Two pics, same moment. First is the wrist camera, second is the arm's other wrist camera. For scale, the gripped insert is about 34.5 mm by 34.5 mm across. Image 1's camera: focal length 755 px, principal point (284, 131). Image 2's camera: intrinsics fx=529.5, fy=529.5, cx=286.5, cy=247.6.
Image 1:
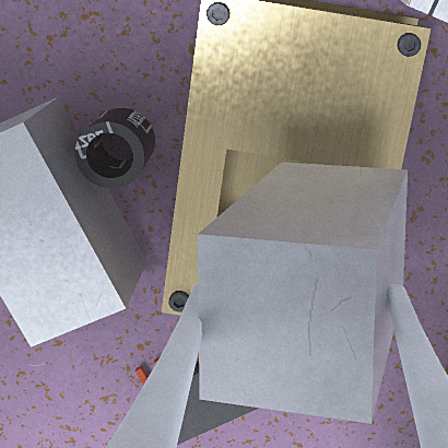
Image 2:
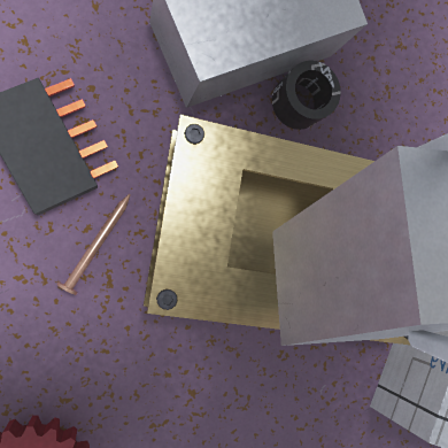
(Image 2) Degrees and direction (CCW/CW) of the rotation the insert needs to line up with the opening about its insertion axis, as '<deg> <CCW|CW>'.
9 CW
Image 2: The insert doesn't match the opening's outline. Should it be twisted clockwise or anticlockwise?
clockwise
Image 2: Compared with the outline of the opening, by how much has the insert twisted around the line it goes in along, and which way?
Anticlockwise, 9°.
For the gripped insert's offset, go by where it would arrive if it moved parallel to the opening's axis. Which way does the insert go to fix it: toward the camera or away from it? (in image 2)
Toward the camera, 6.8 mm.
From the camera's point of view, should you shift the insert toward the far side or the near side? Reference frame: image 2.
The near side
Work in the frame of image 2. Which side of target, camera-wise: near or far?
Far.
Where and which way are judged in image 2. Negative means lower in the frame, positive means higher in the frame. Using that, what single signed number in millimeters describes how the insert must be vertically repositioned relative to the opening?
+19.5 mm
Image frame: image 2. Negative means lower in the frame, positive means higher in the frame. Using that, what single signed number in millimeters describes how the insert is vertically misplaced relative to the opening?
-19.5 mm
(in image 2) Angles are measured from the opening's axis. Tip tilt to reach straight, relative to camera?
5° away from the camera.
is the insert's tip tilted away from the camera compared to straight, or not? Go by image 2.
no
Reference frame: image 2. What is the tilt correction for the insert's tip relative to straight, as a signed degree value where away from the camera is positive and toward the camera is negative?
+5°
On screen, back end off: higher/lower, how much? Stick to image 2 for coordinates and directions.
Higher, 13°
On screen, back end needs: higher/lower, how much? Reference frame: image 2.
Lower, 13°
